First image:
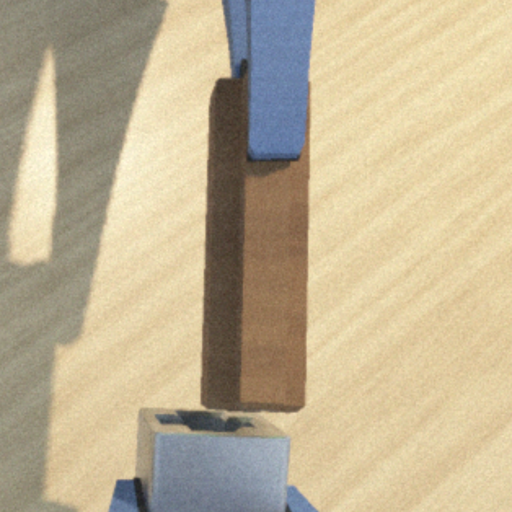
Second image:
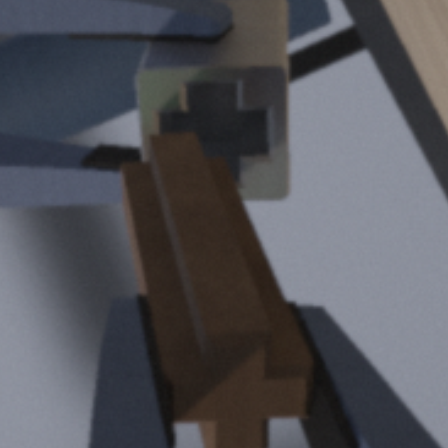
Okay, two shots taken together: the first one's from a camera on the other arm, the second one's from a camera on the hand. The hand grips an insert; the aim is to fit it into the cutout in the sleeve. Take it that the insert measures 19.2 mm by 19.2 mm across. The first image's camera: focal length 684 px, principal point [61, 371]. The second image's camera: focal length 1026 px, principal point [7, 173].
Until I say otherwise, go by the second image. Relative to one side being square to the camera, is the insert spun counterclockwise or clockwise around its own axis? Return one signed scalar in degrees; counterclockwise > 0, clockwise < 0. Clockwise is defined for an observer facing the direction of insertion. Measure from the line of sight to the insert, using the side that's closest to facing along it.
-14
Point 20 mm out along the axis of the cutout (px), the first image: [214, 327]
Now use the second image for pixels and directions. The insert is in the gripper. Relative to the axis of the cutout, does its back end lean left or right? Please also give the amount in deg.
Right, 13 deg
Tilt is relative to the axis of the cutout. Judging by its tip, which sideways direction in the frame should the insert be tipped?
Right
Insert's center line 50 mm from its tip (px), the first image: [256, 171]
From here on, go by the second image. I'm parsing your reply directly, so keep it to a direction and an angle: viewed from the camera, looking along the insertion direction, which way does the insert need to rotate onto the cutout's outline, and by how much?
counterclockwise 3°
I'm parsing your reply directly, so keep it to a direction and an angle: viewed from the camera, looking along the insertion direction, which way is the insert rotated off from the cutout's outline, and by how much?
clockwise 3°
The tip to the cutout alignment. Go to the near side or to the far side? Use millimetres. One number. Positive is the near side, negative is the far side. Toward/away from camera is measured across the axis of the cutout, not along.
+8.4
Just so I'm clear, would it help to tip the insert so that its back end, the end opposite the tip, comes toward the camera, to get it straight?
No
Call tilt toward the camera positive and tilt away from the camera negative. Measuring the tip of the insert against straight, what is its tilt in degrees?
-2°
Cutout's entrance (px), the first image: [208, 420]
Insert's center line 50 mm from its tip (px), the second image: [215, 321]
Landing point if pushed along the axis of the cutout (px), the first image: [249, 429]
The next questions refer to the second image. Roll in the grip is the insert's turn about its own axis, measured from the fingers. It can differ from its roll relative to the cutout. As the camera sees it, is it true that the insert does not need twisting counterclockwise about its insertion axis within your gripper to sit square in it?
Yes
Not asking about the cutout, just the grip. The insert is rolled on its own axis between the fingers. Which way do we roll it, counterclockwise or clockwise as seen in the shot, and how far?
Clockwise, 7°
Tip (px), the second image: [171, 177]
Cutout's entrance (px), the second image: [213, 136]
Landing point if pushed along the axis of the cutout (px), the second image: [173, 169]
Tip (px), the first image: [251, 410]
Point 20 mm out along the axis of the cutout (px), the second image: [206, 180]
